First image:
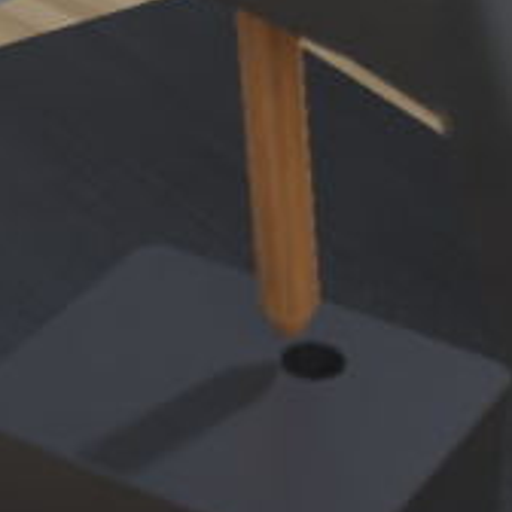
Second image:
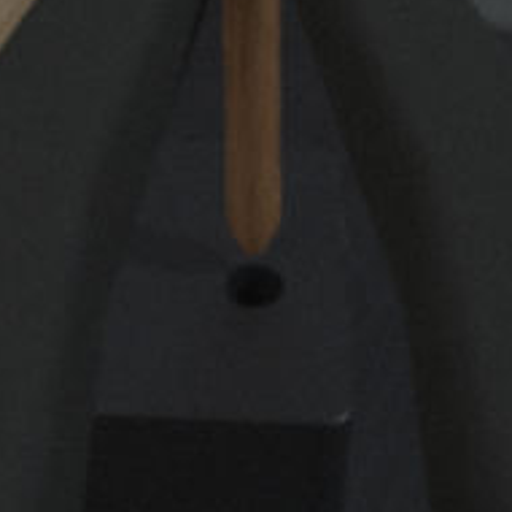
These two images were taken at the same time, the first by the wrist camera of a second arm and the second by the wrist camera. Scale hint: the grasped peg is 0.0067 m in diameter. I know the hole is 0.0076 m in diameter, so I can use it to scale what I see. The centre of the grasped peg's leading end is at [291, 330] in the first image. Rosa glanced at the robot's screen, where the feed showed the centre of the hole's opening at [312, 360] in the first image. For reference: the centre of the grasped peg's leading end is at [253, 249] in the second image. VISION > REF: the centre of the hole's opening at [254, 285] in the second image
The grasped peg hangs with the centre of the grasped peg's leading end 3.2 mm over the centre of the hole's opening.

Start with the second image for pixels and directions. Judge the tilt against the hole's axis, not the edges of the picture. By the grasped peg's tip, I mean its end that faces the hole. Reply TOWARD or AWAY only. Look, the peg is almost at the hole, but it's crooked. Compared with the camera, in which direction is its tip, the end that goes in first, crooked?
TOWARD
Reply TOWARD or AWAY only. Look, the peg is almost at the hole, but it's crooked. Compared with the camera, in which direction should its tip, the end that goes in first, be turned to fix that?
AWAY
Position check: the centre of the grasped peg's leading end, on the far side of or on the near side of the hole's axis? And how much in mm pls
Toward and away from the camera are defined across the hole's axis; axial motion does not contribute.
Far side, 3 mm
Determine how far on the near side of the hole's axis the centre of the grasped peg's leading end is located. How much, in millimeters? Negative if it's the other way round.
-3
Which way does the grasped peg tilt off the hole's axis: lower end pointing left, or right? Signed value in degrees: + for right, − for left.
3
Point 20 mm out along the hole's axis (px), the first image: [320, 209]
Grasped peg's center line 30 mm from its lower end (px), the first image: [273, 98]
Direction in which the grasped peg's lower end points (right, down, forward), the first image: [0.09, 0.90, 0.42]
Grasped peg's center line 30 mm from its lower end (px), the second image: [251, 32]
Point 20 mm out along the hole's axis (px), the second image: [259, 151]
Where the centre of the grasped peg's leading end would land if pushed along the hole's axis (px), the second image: [252, 269]
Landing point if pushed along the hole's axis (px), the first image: [290, 354]
